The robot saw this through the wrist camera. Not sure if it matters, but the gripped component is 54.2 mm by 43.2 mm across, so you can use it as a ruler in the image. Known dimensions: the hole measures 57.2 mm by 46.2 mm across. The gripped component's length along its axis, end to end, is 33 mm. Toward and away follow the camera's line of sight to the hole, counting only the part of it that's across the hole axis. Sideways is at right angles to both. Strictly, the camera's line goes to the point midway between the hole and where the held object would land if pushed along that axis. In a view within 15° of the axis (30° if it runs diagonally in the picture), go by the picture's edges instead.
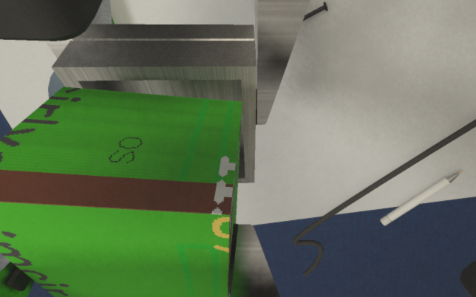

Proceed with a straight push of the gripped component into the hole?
No. Tilt the gripped component's back end 7 degrees to the right and 10 degrees further from the camera, pivoting on its leading end. Roll it 4 degrees anticlockwise, as seen from its back end. Move the gripped component 2.3 mm to the right and 6.5 mm further from the camera. Then push it straight in.

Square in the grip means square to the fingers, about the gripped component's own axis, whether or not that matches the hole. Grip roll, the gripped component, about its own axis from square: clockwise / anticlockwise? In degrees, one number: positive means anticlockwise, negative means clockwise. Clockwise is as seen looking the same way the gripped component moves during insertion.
-4

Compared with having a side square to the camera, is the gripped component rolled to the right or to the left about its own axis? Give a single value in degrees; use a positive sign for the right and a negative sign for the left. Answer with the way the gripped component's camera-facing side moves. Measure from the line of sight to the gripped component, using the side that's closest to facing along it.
-21

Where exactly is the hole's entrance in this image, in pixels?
(182, 141)

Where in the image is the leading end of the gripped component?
(170, 169)

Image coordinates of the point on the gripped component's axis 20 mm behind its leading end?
(149, 225)

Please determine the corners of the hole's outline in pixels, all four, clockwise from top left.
(77, 80), (241, 79), (245, 178), (145, 181)

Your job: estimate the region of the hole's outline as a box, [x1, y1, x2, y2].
[77, 79, 245, 181]

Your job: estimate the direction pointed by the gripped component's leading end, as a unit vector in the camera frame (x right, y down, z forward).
[0.00, -0.67, 0.74]

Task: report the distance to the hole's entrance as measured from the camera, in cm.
10.1 cm

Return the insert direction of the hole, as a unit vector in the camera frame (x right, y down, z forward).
[-0.05, -0.80, 0.60]

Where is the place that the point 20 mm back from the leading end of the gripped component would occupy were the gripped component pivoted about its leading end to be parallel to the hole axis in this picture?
(158, 232)
